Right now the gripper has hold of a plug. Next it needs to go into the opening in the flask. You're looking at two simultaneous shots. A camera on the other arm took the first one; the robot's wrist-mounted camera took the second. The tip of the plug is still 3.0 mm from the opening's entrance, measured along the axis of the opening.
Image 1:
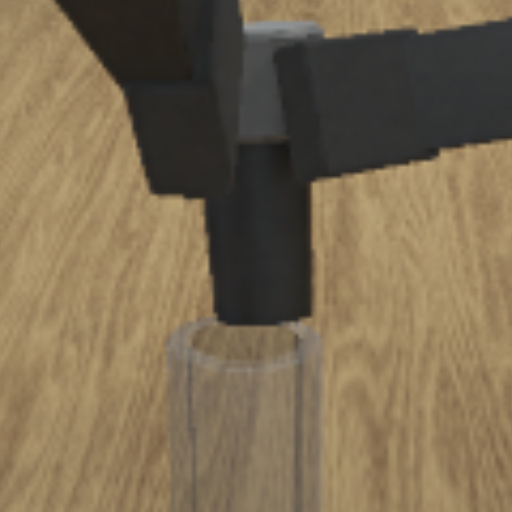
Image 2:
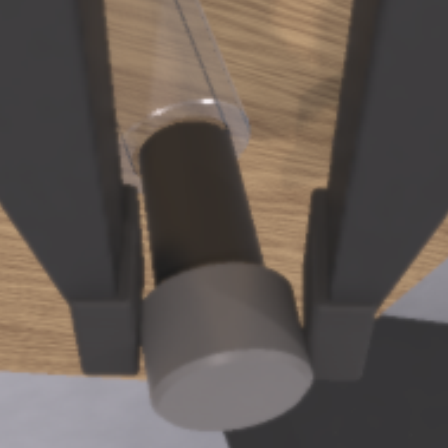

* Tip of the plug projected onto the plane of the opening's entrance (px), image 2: [180, 137]
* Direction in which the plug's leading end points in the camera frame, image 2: [-0.16, -0.87, 0.46]
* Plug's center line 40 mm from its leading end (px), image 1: [246, 38]
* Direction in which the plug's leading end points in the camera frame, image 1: [0.05, 0.98, 0.17]
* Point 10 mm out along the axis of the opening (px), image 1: [243, 274]
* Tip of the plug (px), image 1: [264, 315]
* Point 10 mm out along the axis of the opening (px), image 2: [201, 203]

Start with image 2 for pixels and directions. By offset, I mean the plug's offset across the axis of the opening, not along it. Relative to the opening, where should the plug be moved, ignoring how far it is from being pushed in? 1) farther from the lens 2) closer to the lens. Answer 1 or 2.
1

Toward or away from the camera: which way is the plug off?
Toward the camera
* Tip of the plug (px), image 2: [186, 152]

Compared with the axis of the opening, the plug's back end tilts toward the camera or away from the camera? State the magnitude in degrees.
Toward, 3°

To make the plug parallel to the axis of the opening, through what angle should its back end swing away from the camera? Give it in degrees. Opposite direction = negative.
3
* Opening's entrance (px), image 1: [244, 339]
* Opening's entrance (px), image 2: [181, 151]
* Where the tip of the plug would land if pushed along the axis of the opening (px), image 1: [264, 334]
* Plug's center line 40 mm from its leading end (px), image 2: [231, 387]

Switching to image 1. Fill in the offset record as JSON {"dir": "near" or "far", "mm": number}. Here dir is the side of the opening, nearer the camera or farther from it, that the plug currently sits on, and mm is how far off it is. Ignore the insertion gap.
{"dir": "far", "mm": 2}

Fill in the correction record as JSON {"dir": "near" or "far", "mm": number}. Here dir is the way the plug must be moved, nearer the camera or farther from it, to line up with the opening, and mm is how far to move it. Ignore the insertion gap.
{"dir": "near", "mm": 2}
